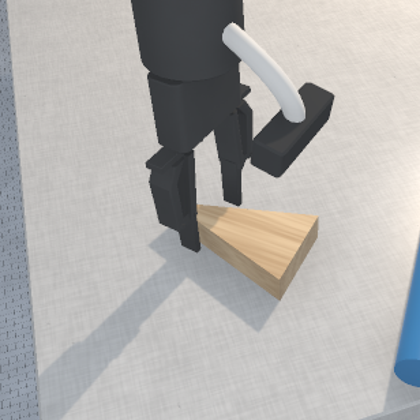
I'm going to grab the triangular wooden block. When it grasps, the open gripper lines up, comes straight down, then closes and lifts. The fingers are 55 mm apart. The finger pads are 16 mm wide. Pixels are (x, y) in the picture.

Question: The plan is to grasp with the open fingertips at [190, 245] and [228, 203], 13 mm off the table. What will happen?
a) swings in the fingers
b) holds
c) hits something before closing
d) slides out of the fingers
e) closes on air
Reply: b
